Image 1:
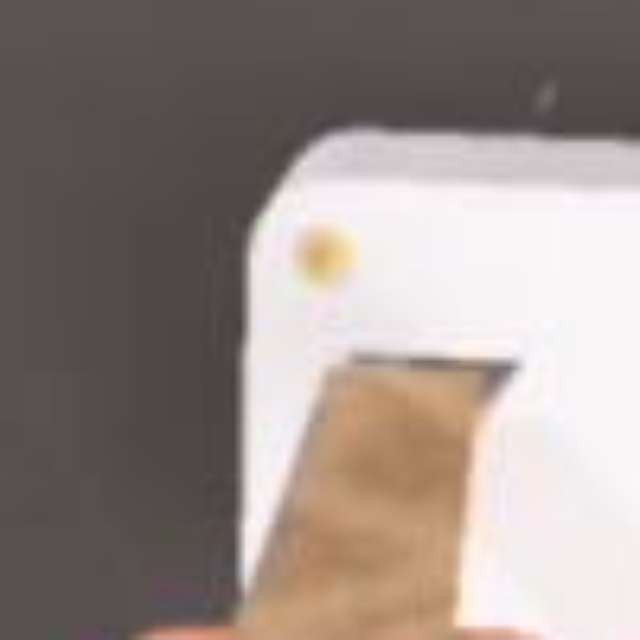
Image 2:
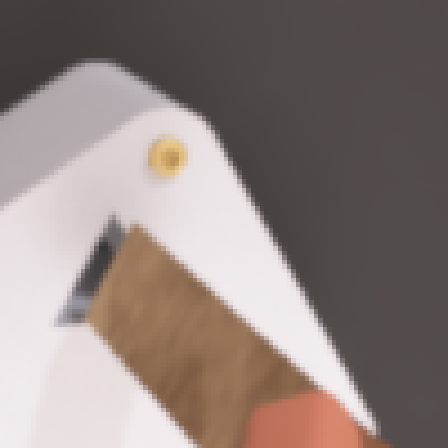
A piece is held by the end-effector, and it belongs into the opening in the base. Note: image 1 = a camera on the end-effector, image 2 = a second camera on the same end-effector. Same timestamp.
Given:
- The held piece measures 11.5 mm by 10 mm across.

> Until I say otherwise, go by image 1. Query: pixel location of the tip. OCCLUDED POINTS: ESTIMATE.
x=403, y=406

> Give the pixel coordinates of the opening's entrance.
x=432, y=407

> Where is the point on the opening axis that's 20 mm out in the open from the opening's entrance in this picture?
x=419, y=488

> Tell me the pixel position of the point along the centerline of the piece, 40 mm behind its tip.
x=362, y=601

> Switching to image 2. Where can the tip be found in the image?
x=132, y=278

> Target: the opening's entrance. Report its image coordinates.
x=113, y=284

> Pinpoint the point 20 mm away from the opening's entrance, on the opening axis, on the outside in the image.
x=180, y=353

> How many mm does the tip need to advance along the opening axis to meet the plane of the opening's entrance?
5.4 mm

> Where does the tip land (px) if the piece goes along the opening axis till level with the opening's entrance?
x=116, y=261

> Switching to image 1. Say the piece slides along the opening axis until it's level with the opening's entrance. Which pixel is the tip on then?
x=407, y=386

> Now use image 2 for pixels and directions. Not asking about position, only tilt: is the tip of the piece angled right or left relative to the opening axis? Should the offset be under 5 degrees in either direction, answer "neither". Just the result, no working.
neither

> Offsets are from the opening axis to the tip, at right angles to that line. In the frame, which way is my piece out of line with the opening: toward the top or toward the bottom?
top

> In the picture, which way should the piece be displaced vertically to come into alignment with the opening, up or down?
Down
